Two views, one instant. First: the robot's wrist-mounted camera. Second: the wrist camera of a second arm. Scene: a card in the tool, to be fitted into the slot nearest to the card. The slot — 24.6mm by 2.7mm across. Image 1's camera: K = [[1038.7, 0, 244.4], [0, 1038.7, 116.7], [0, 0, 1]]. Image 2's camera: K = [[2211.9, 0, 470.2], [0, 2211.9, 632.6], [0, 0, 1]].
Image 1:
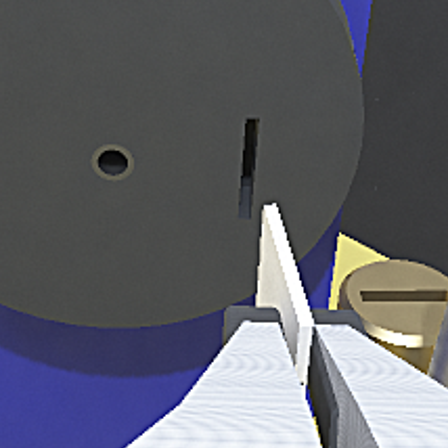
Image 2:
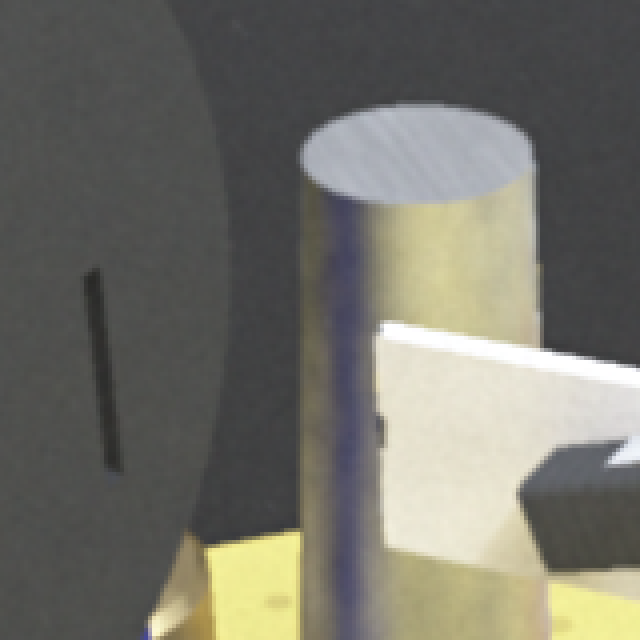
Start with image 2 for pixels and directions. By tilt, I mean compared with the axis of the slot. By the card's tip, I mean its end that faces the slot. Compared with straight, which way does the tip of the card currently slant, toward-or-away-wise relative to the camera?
Toward the camera

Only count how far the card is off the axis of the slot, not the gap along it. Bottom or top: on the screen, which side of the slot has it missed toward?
top

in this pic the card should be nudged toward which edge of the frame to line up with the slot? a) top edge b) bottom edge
b

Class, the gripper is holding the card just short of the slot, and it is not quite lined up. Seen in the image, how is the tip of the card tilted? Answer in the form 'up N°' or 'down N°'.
down 6°

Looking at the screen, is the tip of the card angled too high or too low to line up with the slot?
Too low

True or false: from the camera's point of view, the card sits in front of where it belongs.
False

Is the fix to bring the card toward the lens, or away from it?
Toward the lens, 1.2 mm.

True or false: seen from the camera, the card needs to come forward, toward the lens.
True
